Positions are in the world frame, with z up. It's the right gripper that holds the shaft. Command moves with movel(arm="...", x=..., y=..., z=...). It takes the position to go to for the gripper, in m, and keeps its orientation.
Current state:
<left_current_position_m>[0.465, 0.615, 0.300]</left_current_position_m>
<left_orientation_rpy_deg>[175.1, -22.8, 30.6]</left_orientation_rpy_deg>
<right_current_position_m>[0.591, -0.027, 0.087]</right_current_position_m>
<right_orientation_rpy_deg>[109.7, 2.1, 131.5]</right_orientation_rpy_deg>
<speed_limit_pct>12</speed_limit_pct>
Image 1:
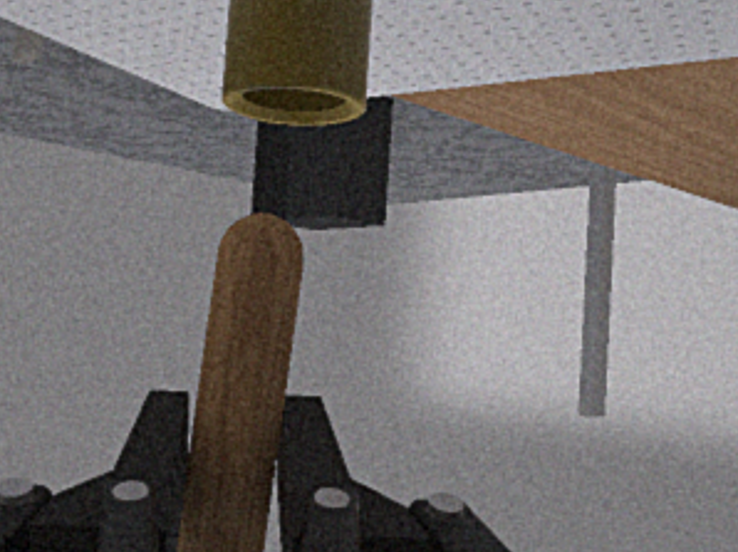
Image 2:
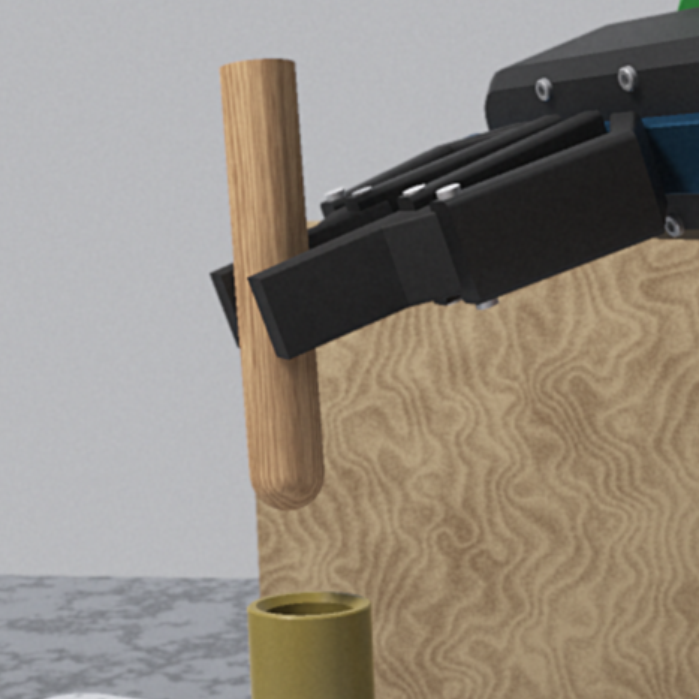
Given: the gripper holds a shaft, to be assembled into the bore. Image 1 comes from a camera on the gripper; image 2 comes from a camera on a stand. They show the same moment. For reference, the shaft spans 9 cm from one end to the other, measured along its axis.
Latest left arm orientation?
[175.1, -22.8, 30.6]
